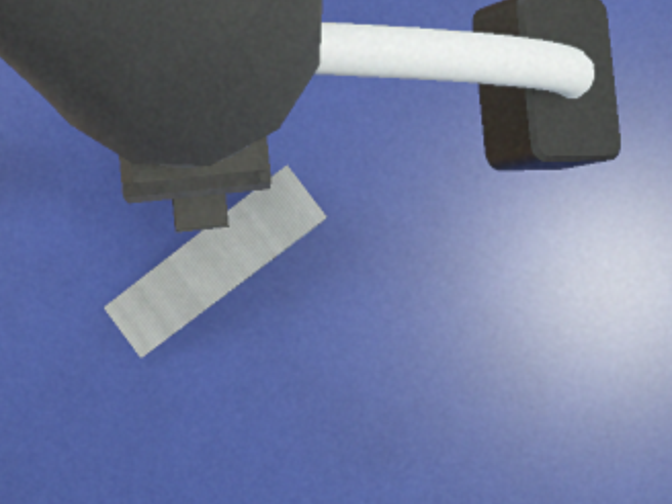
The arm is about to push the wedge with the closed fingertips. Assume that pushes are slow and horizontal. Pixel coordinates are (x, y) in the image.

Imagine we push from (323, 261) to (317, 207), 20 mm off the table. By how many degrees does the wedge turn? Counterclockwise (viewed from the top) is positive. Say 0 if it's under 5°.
18

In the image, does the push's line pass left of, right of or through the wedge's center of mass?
Right of it

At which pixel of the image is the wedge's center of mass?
(238, 245)
